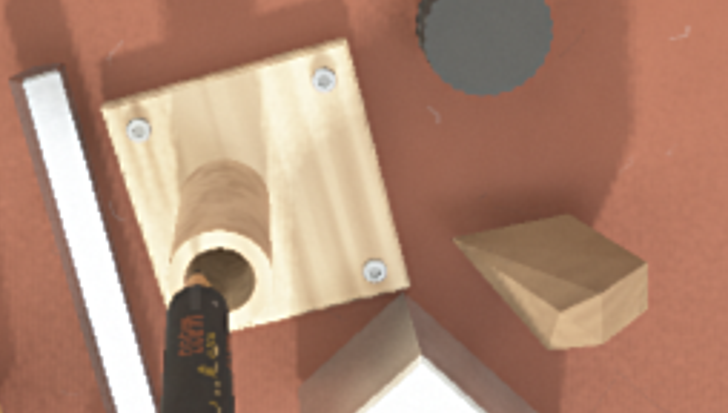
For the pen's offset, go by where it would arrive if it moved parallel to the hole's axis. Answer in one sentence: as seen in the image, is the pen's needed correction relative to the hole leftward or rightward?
Its needed correction is rightward.
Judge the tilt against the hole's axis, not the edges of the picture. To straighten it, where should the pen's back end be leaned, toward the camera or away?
It should be leaned away from the camera.
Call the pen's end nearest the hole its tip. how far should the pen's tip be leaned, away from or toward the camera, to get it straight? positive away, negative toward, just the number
-3°
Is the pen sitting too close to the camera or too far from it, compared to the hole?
Too close
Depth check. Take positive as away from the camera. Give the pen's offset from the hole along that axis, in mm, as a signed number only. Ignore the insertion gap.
-1.2
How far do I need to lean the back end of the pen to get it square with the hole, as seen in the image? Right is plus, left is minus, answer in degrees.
-2°
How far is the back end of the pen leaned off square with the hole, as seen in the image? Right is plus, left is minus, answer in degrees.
2°
